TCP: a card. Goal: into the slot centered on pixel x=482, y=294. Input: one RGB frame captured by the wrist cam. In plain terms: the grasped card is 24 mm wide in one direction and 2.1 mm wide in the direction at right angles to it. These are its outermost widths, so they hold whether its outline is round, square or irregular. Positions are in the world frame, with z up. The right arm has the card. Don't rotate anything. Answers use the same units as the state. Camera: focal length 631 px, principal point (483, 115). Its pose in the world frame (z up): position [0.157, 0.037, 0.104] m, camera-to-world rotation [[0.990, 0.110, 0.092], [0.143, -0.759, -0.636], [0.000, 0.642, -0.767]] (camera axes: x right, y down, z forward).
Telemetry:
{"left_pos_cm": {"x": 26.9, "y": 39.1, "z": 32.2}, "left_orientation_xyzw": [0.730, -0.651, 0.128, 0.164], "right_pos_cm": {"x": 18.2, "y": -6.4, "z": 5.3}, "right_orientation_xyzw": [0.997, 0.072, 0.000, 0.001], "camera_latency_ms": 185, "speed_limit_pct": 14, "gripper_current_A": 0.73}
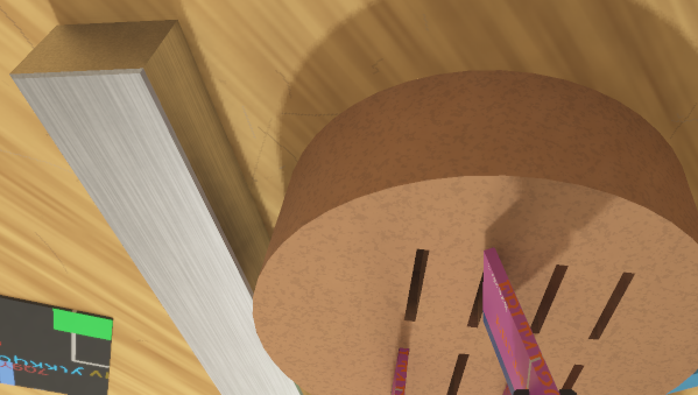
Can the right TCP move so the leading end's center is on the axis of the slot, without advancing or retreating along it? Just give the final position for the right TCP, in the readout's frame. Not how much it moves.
{"x": 18.2, "y": -7.0, "z": 5.3}
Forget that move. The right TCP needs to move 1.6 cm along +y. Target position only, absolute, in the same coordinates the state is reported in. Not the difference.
{"x": 18.2, "y": -4.8, "z": 5.3}
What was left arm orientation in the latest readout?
[0.730, -0.651, 0.128, 0.164]
